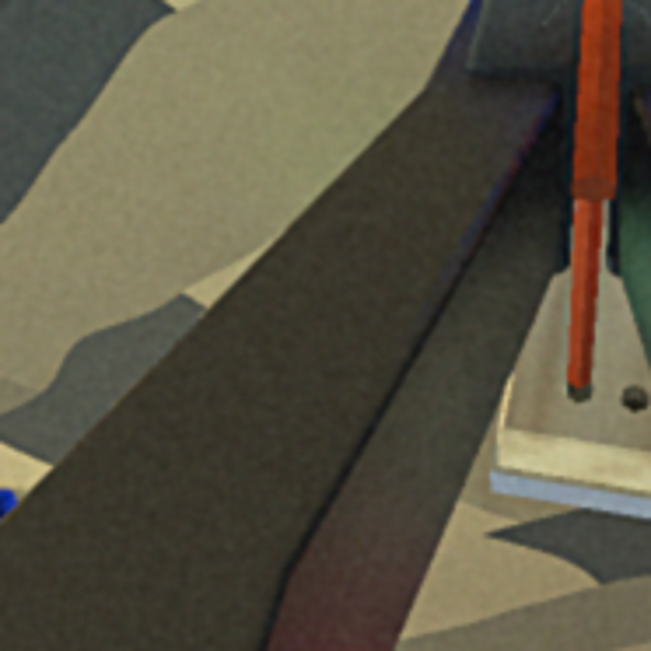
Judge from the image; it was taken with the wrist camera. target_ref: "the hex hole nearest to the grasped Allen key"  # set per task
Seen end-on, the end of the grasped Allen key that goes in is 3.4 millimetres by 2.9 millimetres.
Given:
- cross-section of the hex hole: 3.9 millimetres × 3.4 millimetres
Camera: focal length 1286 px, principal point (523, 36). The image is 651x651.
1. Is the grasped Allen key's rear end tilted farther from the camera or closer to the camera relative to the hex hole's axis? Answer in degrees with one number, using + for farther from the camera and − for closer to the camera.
3

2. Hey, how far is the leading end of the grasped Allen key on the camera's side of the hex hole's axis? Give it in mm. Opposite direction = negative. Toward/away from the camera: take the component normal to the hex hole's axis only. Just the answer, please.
1

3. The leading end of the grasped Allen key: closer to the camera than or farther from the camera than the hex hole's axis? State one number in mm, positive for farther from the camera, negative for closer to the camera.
-1

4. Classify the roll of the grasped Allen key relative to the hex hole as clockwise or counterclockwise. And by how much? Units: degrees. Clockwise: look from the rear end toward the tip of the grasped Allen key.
Unclear from this view: probably between 0° and 33° counterclockwise. A closer look or another angle would help.

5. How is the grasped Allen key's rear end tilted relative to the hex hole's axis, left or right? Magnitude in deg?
0°

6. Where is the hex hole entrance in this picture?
(579, 389)

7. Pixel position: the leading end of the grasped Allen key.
(579, 376)

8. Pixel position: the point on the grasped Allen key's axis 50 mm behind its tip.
(595, 104)

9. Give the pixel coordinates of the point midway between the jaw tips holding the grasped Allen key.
(596, 76)

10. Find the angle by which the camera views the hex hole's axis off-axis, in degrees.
25°

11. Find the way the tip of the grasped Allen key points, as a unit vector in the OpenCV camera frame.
[0.00, 0.70, 0.72]

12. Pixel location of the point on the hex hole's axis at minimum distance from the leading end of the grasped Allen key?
(580, 368)

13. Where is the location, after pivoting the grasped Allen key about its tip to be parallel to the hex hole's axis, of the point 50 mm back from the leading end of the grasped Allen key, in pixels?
(590, 128)
